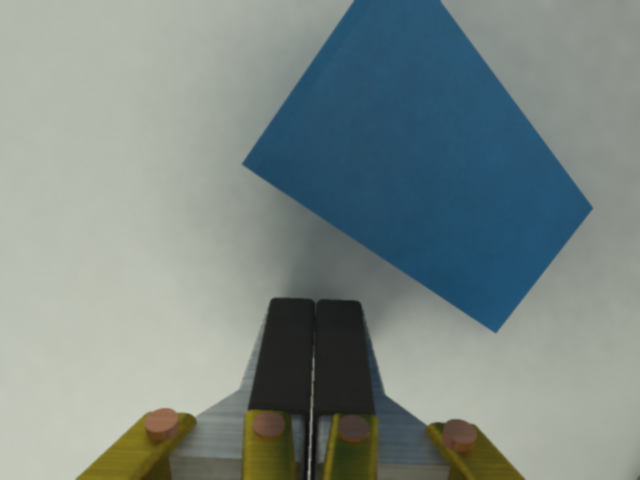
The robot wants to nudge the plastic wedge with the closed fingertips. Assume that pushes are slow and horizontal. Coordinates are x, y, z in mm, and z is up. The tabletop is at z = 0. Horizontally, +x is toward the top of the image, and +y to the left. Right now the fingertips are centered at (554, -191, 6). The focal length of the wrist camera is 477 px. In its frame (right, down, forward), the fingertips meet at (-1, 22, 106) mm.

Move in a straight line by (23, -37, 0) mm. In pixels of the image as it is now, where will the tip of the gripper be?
(485, 234)

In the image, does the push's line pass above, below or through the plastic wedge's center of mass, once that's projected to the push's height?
Below it

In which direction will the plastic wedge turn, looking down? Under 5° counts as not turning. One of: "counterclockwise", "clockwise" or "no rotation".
counterclockwise
